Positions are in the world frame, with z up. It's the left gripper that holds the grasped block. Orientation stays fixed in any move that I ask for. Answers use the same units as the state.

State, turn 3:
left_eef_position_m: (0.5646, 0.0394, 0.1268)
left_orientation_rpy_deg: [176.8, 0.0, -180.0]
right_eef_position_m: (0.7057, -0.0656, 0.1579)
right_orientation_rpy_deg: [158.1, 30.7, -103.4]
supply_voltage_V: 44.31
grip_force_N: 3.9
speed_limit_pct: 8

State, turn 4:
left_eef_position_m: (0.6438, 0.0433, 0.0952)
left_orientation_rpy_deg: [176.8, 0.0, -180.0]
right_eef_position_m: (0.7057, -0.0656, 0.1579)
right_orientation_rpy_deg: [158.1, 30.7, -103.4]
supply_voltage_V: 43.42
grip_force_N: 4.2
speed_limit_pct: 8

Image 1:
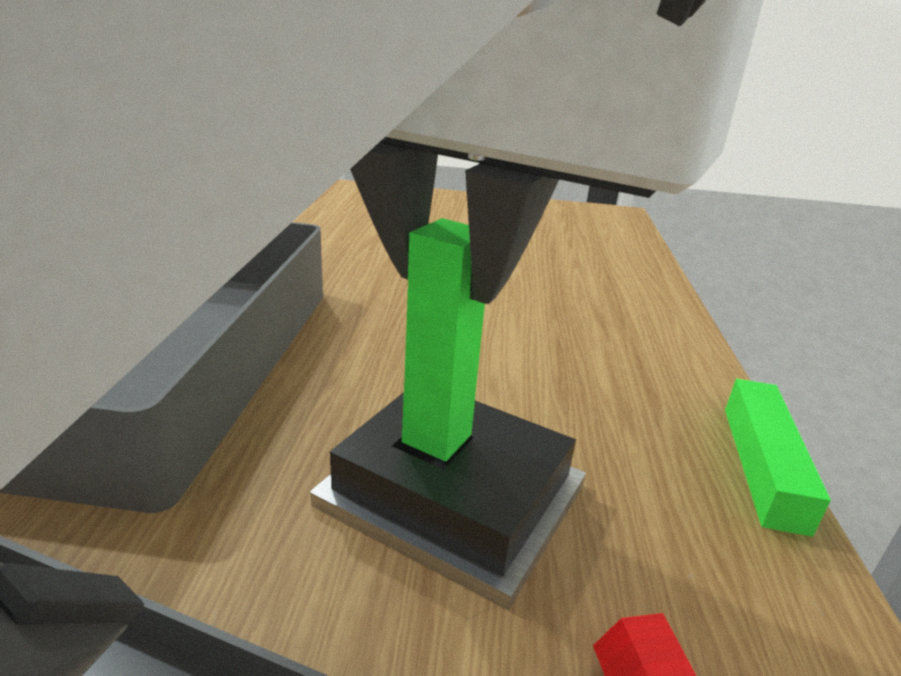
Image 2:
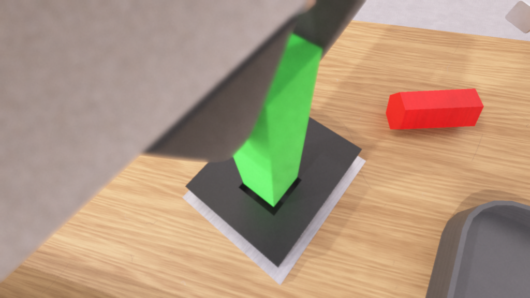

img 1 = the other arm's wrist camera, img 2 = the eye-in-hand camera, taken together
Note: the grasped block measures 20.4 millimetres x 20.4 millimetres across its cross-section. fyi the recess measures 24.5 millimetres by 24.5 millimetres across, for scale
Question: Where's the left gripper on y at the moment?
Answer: 0.0433
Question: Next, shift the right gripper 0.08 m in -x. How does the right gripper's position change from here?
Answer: (-0.0800, 0.0000, 0.0000)
